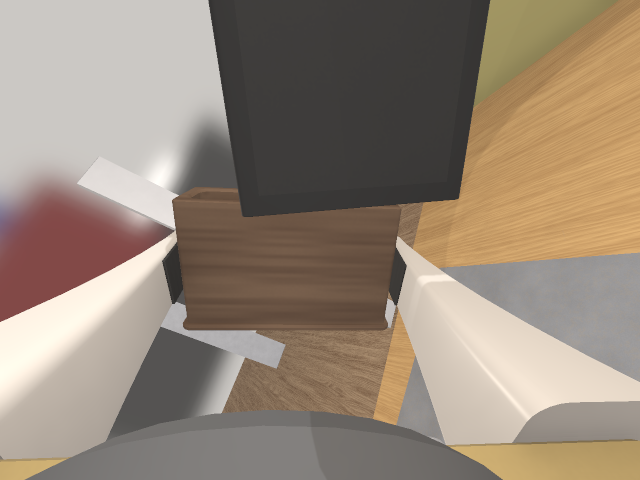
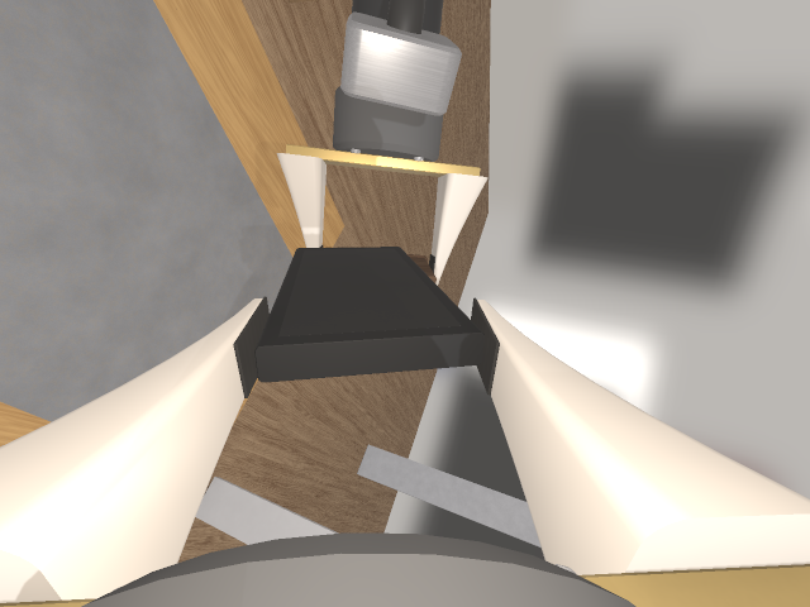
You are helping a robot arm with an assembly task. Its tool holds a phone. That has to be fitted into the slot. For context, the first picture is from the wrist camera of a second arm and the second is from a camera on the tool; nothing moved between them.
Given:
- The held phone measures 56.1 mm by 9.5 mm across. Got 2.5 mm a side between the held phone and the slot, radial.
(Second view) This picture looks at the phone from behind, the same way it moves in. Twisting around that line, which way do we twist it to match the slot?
Clockwise.
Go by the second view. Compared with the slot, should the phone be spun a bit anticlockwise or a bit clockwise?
clockwise
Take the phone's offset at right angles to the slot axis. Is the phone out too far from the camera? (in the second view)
No
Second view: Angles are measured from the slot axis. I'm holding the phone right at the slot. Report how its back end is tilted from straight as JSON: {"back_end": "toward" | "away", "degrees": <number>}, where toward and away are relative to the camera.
{"back_end": "toward", "degrees": 3}
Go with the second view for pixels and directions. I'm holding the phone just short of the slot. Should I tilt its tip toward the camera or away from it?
Toward the camera.
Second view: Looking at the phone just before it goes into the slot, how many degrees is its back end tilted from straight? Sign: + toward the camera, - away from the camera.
+3°
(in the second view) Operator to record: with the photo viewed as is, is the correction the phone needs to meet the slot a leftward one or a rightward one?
Rightward
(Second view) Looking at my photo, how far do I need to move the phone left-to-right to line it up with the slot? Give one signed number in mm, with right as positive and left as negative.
+15.4 mm
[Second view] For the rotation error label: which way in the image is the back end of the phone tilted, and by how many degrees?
Right, 6°
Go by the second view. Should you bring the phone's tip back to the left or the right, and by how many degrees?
The right, 6°
